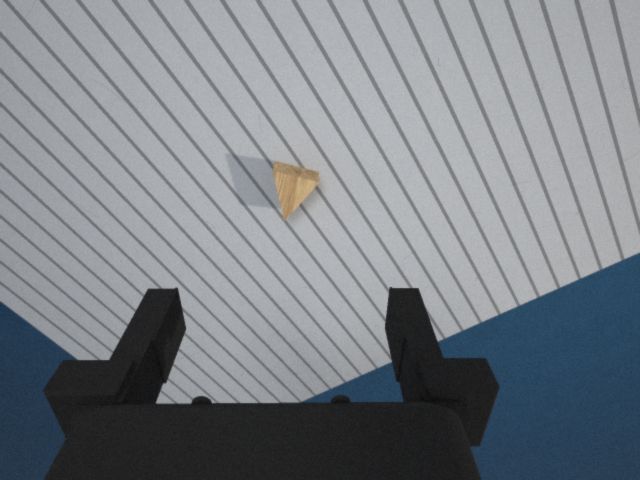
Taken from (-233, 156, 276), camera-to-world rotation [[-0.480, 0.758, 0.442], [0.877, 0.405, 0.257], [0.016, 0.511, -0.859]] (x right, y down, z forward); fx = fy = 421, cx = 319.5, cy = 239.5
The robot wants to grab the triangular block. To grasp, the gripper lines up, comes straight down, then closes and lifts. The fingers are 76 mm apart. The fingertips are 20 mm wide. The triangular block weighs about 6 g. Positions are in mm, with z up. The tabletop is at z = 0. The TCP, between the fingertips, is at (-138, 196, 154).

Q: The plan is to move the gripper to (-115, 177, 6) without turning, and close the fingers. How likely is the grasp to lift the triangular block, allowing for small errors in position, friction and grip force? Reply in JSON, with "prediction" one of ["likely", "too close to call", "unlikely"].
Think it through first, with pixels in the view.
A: Open fingertips: (202, 181) and (313, 181)
Their height above the table: 6 mm
Way in: a finger hits the triangular block at (313, 188).
Answer: {"prediction": "unlikely"}

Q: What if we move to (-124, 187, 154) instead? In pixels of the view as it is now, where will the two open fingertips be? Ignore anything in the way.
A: (148, 325) and (348, 324)

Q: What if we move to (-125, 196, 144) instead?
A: (178, 314) and (365, 313)

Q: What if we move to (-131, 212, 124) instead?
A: (229, 288) and (398, 288)

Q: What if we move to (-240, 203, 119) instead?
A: (332, 41) and (553, 43)
